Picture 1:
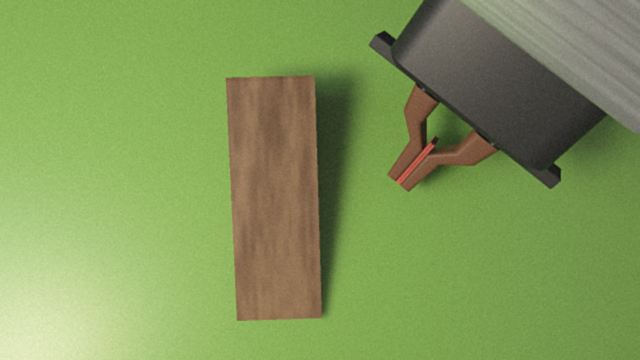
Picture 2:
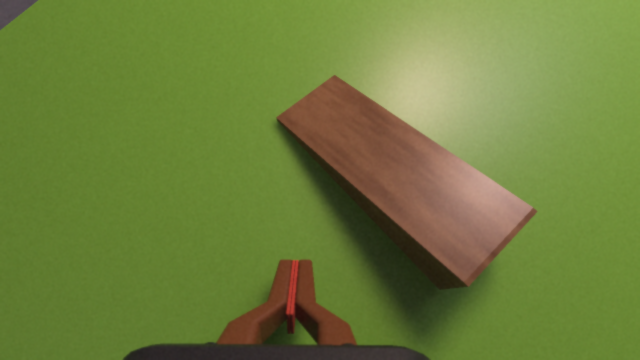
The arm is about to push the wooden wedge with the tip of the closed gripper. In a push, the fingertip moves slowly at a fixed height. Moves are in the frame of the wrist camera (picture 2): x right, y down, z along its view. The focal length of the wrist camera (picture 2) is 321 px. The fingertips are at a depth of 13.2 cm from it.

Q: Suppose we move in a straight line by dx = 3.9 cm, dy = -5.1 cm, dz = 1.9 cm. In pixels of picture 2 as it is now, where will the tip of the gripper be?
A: [382, 150]

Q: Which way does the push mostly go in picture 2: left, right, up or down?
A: up

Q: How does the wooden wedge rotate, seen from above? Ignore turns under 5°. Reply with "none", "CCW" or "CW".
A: CW

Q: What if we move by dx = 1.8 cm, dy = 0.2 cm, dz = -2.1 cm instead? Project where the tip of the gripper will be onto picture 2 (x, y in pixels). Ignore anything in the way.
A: [344, 292]

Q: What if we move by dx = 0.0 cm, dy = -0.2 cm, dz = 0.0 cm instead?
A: [296, 264]

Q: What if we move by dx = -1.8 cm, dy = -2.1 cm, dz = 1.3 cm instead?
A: [257, 213]
